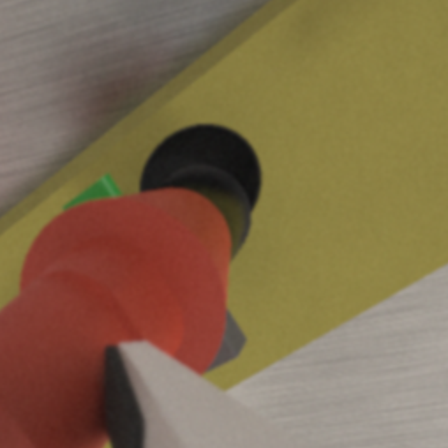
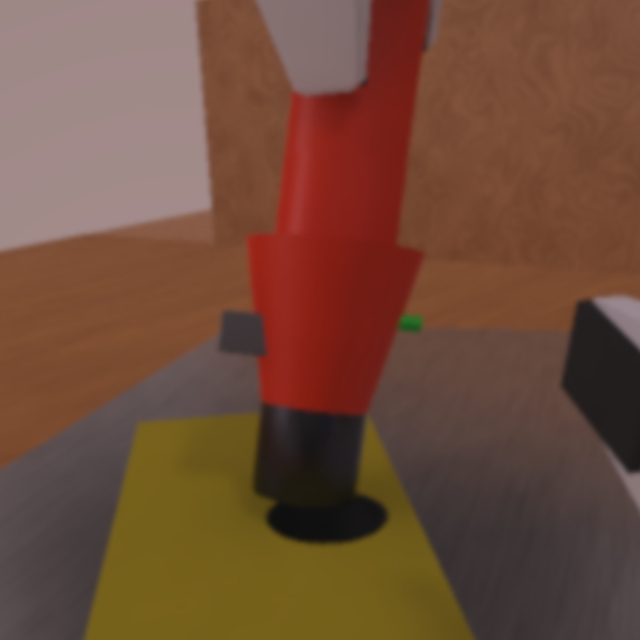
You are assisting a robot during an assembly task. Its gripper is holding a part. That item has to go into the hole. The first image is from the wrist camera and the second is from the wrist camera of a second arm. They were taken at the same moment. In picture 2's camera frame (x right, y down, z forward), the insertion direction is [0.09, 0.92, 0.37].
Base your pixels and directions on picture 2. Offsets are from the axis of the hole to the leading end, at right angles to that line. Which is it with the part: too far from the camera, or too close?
Too far from the camera, 3 mm.

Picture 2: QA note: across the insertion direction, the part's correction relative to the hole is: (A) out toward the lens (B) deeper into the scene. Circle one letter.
A

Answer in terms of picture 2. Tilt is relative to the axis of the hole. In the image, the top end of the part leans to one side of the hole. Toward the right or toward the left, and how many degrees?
Toward the right, 10°

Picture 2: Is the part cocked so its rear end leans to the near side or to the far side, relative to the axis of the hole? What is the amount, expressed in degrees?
15° to the far side
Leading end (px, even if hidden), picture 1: [199, 217]
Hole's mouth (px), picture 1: [199, 186]
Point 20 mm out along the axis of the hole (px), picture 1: [204, 216]
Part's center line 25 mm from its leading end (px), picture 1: [163, 256]
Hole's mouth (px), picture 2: [326, 515]
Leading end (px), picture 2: [302, 496]
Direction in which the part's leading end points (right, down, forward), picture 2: [-0.11, 0.98, 0.15]
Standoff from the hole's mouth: 3 mm
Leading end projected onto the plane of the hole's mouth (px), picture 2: [303, 510]
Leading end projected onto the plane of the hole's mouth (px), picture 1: [198, 212]

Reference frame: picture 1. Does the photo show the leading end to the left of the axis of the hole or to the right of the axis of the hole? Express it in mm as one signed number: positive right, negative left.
-1

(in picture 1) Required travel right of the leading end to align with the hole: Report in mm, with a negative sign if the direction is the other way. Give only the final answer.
1
